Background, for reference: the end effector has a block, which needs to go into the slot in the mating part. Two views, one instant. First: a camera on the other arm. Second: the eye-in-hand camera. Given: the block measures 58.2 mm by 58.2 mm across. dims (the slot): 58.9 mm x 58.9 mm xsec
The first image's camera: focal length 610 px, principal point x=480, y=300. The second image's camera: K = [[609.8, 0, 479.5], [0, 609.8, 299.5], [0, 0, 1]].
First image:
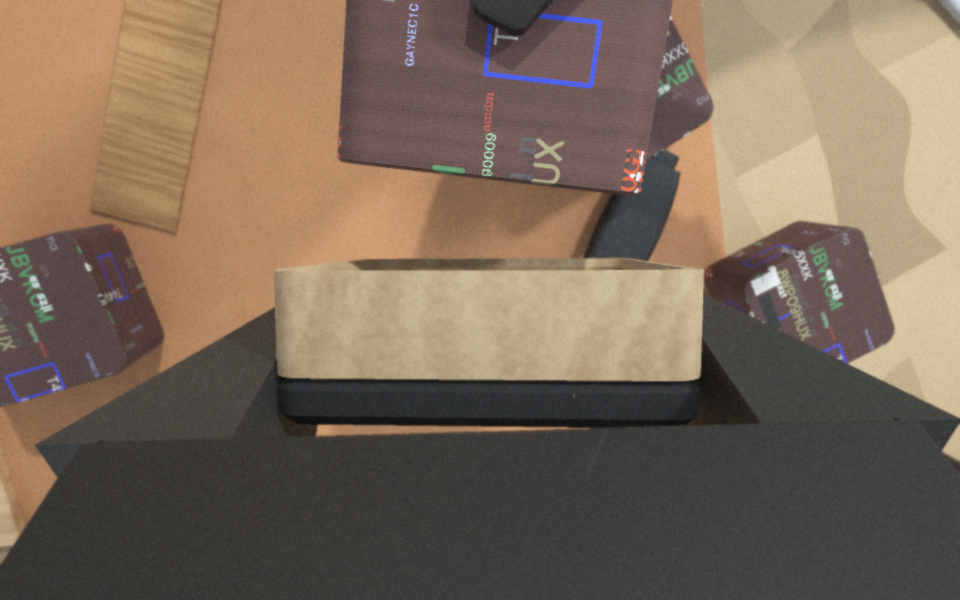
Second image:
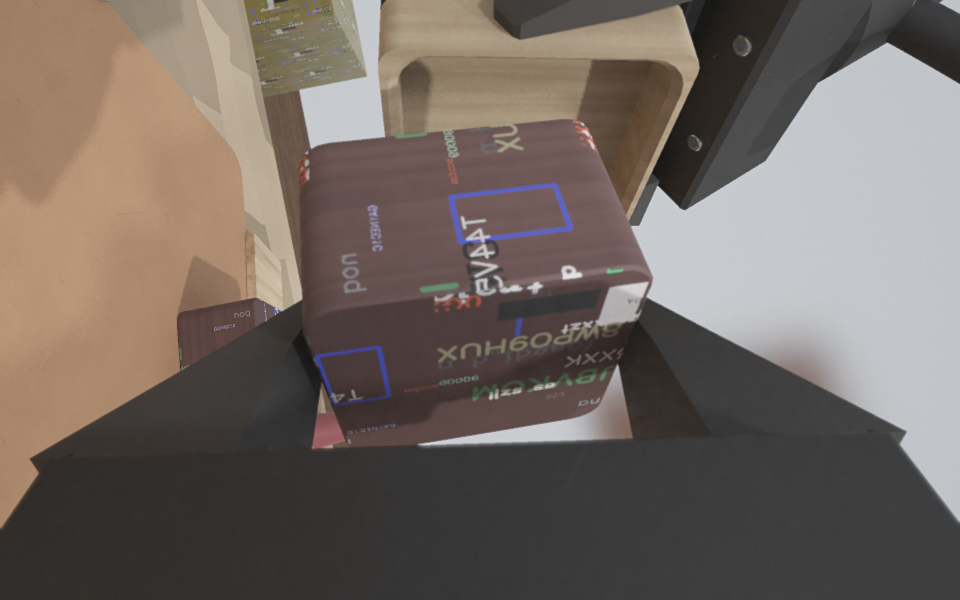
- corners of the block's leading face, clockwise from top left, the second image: x=295, y=146, x=591, y=116, x=554, y=288, x=343, y=317
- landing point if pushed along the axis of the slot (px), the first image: x=490, y=260
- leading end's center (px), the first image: x=490, y=175
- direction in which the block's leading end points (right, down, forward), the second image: [-0.19, -0.81, 0.56]
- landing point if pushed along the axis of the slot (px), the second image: x=447, y=165
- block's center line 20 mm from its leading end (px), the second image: x=465, y=302
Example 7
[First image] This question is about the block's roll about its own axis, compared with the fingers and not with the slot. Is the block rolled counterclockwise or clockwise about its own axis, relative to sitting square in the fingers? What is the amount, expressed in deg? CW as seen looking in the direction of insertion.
1.4 degrees clockwise
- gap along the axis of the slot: 19.3 mm
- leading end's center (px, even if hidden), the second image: x=449, y=231
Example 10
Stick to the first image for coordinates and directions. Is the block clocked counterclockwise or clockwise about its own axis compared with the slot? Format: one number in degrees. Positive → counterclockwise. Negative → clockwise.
1.1
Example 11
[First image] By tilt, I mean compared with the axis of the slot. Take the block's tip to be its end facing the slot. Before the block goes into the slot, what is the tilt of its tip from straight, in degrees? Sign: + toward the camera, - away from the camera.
-7.7°
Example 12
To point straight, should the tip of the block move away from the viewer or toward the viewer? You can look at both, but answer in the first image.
toward
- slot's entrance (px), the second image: x=523, y=163
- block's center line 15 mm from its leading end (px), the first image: x=498, y=106
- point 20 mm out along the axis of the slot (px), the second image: x=531, y=231
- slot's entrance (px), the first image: x=491, y=263
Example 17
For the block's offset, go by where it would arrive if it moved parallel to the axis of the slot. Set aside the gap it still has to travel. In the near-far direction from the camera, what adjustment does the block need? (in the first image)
Move it nearer the camera.
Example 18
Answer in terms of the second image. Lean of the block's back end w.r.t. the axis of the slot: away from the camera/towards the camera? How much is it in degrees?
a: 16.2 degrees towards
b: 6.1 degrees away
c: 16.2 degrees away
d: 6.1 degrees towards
d
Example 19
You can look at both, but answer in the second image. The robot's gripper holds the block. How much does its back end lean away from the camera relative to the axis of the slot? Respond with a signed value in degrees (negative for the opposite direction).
-6.1
